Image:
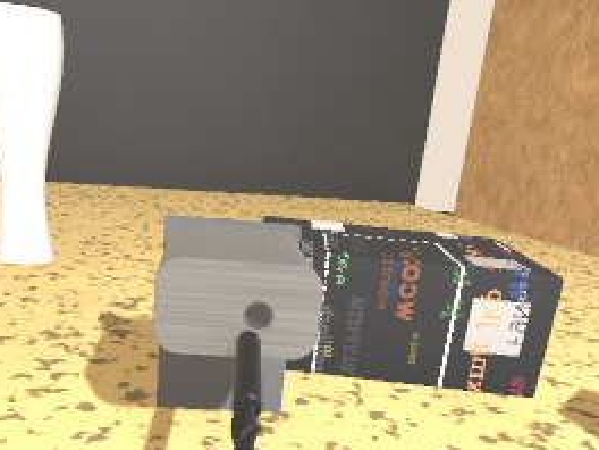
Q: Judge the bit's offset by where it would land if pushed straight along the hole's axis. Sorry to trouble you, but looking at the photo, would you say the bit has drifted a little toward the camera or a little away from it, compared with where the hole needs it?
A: away

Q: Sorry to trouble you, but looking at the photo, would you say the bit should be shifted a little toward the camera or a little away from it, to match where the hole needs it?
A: toward

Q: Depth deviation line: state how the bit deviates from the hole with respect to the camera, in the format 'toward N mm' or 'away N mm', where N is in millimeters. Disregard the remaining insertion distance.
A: away 4.5 mm

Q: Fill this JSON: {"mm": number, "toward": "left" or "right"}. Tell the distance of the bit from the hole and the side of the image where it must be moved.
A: {"mm": 3.4, "toward": "right"}

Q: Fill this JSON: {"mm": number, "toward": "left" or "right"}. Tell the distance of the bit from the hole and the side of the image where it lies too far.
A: {"mm": 3.4, "toward": "left"}

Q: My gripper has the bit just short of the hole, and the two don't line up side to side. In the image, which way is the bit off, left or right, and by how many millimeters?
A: Left, 3.4 mm

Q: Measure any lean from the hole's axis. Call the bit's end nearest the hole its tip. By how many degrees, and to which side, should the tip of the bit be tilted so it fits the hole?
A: 4.2° to the left
